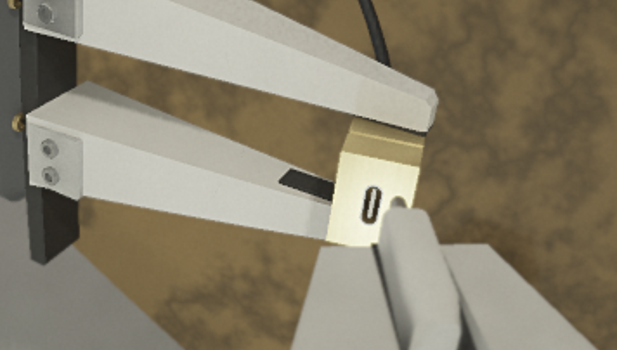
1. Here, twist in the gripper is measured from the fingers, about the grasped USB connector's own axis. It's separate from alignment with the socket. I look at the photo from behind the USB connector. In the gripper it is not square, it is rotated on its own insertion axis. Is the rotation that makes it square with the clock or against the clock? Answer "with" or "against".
against

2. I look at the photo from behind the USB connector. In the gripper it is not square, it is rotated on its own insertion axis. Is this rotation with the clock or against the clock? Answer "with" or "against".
with

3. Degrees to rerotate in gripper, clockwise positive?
-6°

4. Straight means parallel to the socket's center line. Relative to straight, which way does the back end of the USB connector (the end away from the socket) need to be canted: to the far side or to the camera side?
Far side

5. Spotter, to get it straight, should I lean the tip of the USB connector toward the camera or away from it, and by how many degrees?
Toward the camera, 10°

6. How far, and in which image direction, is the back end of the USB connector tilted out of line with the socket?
12° to the right

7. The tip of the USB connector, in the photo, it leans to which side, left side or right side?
left

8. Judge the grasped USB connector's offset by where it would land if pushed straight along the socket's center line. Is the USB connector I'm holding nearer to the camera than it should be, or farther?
It's nearer than it should be.

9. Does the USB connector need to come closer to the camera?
No.

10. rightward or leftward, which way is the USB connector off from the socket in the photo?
rightward
